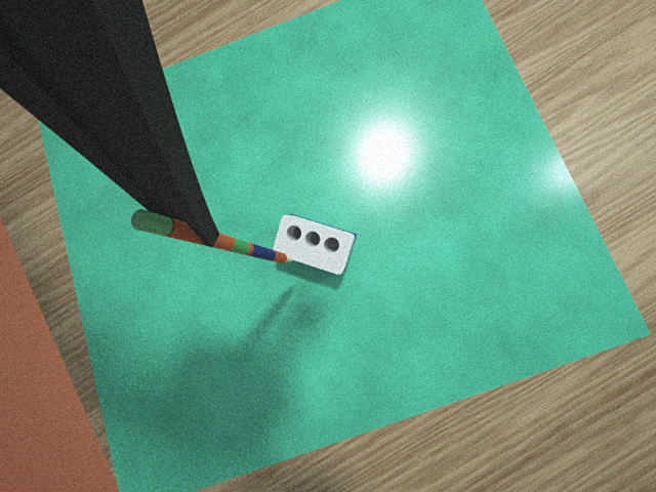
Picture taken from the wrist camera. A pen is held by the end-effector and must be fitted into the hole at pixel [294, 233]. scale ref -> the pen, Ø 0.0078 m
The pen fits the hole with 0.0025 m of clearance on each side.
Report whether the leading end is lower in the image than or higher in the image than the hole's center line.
Lower
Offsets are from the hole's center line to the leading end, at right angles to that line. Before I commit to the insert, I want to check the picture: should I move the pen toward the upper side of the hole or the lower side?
Move it toward the upper side in the picture.
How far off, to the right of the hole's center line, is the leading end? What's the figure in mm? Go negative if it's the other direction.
1.7
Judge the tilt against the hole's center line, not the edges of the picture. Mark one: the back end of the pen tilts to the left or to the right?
left
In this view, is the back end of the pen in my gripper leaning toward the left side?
Yes
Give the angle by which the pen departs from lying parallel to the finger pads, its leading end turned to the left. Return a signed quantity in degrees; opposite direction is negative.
-12
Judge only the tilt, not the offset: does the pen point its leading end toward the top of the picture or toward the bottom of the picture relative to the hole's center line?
Down
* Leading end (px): (291, 260)
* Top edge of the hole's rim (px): (293, 225)
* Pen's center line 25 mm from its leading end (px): (277, 256)
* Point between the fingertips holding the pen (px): (200, 237)
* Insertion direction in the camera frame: [0.14, -0.07, 0.99]
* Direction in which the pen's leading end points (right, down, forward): [0.30, 0.16, 0.94]
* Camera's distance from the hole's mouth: 25.6 cm
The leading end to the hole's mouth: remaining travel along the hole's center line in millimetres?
Can't tell exactly from nearly end-on: roughly 0 to 18 mm. A look from the side would help.
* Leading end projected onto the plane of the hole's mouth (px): (296, 258)
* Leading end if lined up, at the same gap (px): (289, 233)
